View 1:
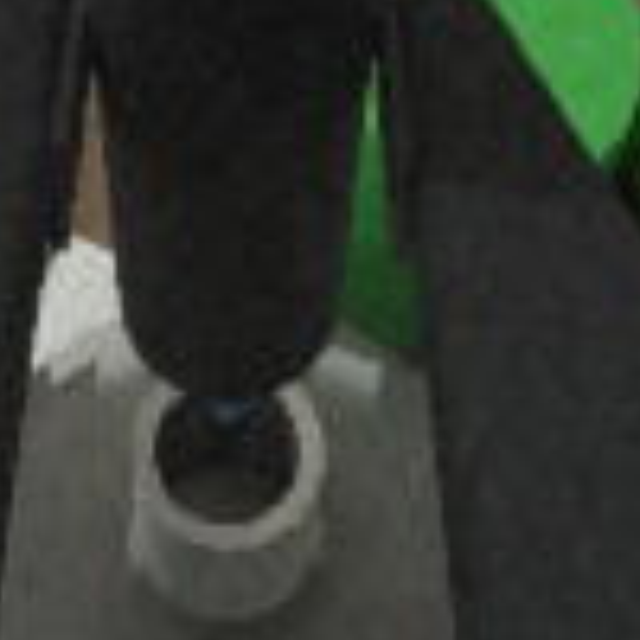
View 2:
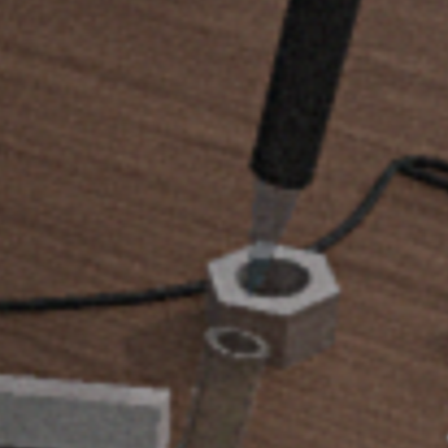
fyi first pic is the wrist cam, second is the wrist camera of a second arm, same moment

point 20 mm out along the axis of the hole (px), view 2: [258, 258]
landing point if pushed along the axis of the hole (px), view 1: [227, 448]
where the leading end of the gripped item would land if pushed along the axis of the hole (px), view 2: [237, 343]
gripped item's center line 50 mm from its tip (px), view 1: [231, 162]
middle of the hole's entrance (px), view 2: [237, 342]
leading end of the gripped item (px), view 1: [227, 408]
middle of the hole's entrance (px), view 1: [227, 450]
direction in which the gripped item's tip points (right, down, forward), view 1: [0.01, 0.49, 0.87]
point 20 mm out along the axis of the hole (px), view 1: [228, 375]
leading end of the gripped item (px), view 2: [249, 295]
